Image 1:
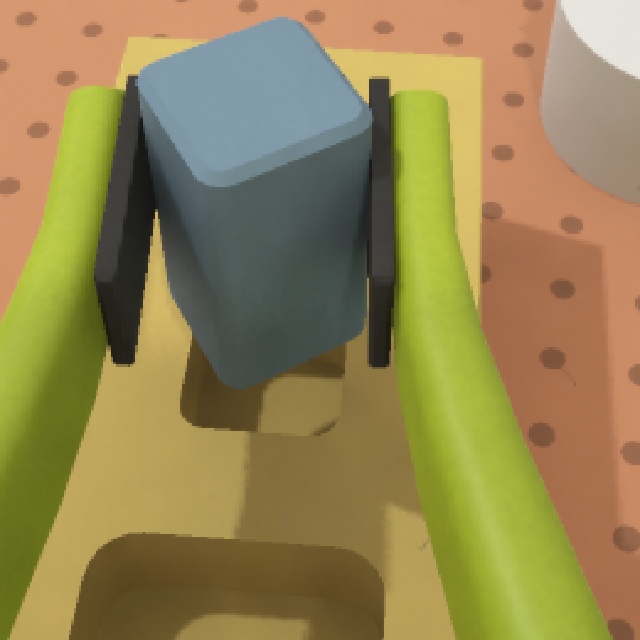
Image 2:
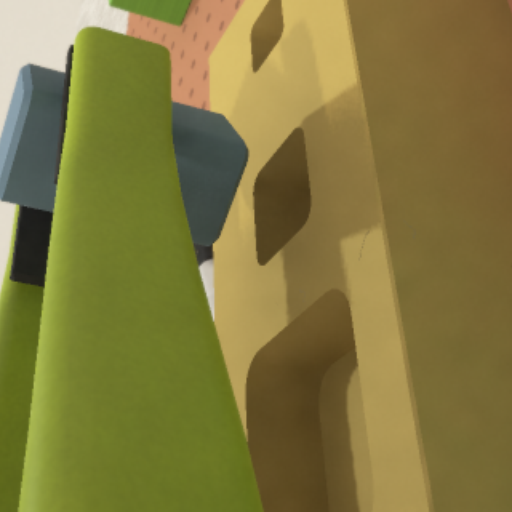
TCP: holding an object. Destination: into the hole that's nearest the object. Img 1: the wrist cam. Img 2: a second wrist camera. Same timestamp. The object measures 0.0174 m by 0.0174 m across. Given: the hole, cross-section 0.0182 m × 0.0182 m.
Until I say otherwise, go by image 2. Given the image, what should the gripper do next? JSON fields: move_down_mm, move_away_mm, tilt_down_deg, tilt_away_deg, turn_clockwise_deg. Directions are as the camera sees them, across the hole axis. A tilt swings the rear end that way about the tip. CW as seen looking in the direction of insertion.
{"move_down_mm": 0.4, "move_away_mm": 0.3, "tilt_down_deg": 0, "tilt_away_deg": 0, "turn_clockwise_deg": 34}
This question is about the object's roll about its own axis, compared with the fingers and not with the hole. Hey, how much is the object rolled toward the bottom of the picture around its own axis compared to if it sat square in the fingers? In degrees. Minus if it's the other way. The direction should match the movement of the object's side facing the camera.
-30
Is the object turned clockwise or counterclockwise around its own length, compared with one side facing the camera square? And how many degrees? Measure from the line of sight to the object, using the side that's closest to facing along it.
clockwise, 18°
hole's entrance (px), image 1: (266,362)
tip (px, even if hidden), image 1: (266,308)
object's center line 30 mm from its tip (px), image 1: (254,119)
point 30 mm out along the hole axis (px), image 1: (254,194)
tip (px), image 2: (220,179)
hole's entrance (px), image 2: (279,196)
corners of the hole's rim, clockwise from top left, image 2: (302,119), (313,216), (257,272), (252,180)
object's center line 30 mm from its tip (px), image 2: (34,134)
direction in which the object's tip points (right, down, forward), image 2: [0.94, 0.24, 0.25]
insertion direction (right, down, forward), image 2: [0.94, 0.24, 0.25]
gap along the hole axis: 0.0106 m
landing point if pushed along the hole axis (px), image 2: (281,194)
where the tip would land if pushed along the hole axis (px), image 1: (270,361)
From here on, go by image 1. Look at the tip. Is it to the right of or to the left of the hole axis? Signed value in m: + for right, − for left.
0.0005
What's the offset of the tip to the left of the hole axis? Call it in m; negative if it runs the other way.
-0.0005
